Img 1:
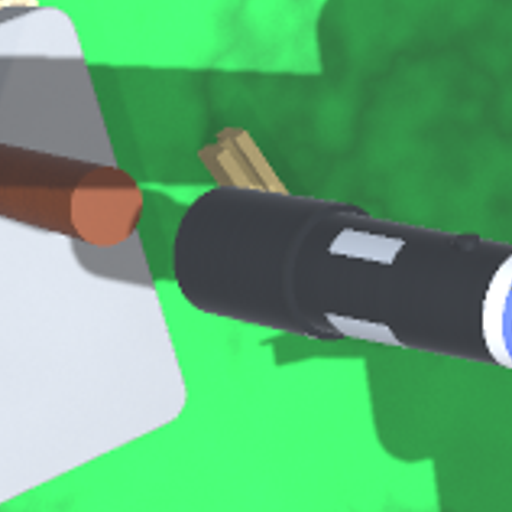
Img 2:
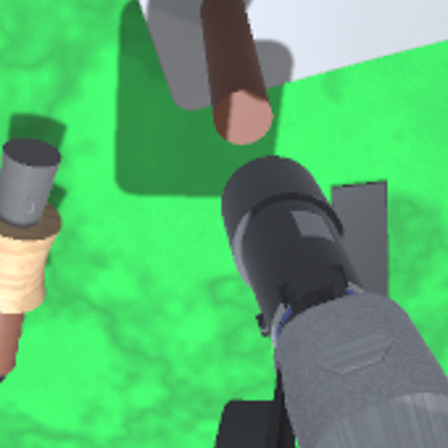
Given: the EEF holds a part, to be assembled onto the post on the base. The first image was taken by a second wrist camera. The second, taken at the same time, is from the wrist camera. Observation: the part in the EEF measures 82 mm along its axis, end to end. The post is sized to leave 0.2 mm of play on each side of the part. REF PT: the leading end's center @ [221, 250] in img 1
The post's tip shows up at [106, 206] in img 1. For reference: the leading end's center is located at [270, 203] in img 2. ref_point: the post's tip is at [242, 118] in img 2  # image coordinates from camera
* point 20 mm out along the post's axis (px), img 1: [177, 225]
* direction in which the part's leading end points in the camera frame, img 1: [-0.58, -0.19, 0.79]
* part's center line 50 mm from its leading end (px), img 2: [335, 351]
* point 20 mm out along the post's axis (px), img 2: [253, 171]
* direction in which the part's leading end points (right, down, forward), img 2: [-0.24, -0.45, 0.86]
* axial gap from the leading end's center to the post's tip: 0.031 m
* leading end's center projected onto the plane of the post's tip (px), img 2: [252, 117]
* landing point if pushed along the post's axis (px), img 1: [107, 219]
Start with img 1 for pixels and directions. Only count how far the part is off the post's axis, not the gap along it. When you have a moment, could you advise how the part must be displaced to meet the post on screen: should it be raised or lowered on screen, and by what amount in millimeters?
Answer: Raised, 1 mm
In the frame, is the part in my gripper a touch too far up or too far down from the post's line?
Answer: down
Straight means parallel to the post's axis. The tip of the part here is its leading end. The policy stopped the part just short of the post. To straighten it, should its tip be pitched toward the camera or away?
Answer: Its tip should be pitched away from the camera.
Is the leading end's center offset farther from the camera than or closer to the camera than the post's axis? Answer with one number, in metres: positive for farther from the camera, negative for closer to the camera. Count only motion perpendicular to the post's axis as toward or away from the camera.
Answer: 0.001
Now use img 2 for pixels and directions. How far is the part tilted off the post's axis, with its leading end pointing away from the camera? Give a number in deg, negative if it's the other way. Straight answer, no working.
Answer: 12
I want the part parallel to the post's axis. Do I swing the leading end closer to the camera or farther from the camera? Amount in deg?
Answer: closer, 12°
